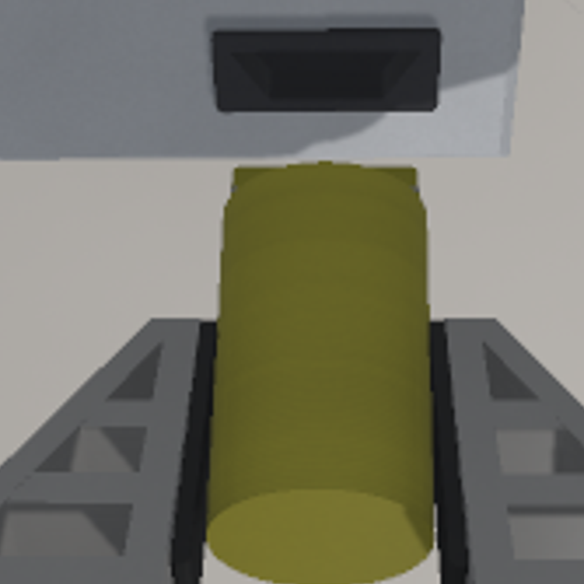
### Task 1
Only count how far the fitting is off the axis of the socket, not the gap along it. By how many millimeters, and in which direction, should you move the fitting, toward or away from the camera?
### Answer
6.7 mm toward the camera

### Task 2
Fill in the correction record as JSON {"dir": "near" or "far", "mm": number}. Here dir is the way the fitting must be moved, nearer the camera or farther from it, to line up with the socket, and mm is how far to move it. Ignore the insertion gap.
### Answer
{"dir": "near", "mm": 6.7}
